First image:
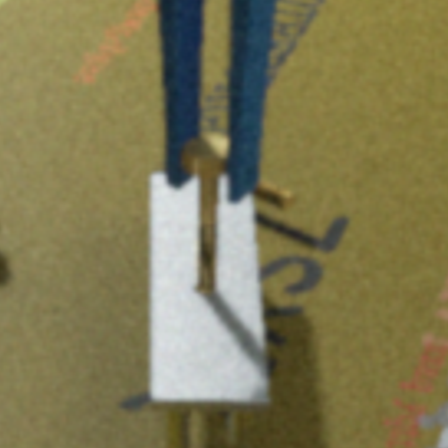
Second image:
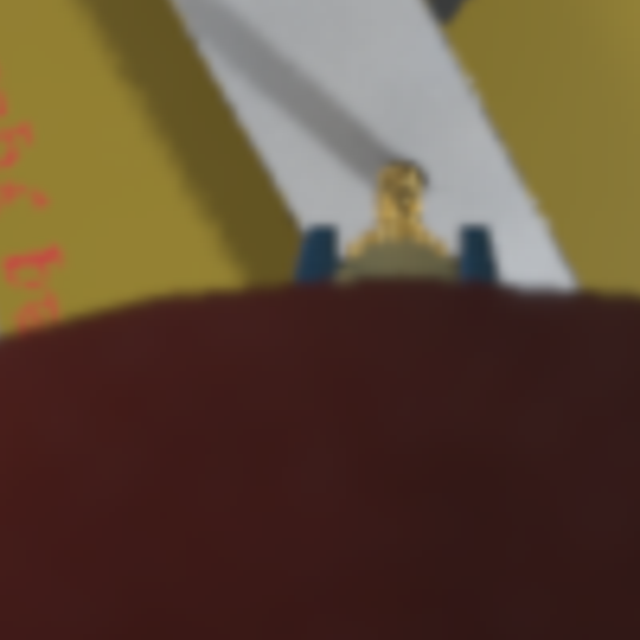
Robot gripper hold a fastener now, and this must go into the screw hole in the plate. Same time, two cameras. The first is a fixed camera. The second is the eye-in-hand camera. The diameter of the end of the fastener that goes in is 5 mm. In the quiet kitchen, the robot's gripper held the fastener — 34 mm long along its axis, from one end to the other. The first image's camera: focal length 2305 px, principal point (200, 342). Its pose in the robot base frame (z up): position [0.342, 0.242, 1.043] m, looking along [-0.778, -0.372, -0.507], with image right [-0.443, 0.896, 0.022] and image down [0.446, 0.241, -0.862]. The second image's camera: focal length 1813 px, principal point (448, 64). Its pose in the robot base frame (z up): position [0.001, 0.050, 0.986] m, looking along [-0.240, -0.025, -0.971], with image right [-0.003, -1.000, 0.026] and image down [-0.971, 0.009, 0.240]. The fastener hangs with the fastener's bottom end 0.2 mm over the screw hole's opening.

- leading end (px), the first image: (206, 288)
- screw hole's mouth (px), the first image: (203, 289)
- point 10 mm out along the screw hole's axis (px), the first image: (204, 248)
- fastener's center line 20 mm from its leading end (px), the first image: (208, 207)
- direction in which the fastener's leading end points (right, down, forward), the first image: [-0.02, 0.86, 0.51]
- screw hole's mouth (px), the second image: (403, 181)
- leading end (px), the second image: (398, 184)
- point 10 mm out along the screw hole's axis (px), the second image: (403, 210)
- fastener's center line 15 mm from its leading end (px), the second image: (398, 229)
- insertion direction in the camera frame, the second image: [-0.03, -0.24, 0.97]
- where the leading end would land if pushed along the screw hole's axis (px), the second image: (398, 184)
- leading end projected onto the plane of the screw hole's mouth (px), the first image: (206, 289)
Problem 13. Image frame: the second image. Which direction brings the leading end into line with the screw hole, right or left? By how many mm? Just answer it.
1 mm right
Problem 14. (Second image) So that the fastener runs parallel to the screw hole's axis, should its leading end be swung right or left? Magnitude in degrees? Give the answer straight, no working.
0 deg
